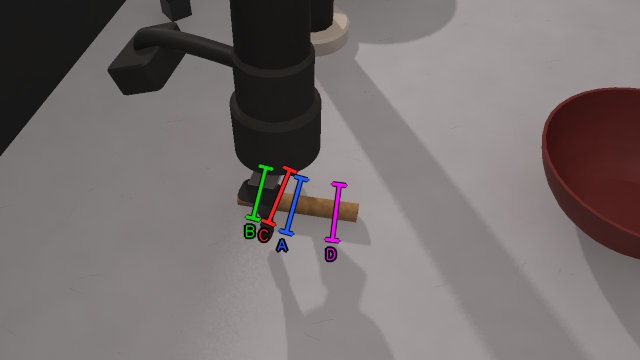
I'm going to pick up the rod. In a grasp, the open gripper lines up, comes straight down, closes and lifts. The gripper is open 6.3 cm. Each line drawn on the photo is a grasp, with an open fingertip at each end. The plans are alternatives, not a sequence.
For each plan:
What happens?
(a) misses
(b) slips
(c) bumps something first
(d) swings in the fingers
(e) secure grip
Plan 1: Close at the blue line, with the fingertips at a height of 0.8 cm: e
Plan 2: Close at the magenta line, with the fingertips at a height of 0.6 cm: e
